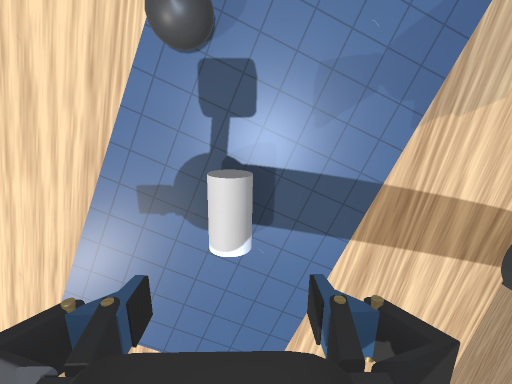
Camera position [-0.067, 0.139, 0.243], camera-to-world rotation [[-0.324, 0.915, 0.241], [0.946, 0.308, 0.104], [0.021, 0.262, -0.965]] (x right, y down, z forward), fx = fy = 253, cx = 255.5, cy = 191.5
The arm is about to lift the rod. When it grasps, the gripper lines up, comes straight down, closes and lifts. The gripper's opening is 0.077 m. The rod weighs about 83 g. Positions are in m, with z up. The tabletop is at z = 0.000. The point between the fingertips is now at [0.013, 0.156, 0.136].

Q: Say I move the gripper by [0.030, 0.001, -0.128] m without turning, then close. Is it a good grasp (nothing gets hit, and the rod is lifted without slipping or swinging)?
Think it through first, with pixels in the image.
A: Open fingertips: [193, 236] and [270, 235]
Their height above the table: 0.008 m
Way in: clear.
The fingers overlap it by 0.032 m from their tips.
Width at the pads: 0.040 m
Once gripped, the pads press on it head-on.
Weight: about 83 g
Center of mass: [230, 211], 0.031 m horizontally from the middle of where it's gripped
The pads can hold that.
Answer: Yes

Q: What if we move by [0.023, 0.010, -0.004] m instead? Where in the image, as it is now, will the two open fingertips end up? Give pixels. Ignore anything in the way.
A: [162, 330] and [307, 328]

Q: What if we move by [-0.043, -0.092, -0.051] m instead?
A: [48, 142] and [177, 142]

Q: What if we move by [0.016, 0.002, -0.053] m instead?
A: [177, 265] and [286, 264]

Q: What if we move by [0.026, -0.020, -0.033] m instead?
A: [129, 286] and [252, 285]

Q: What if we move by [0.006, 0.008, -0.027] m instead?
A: [178, 277] and [306, 276]

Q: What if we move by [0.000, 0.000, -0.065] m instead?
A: [184, 237] and [288, 236]

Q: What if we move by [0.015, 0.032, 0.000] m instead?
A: [206, 334] and [354, 333]

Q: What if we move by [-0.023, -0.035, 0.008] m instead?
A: [75, 240] and [257, 240]
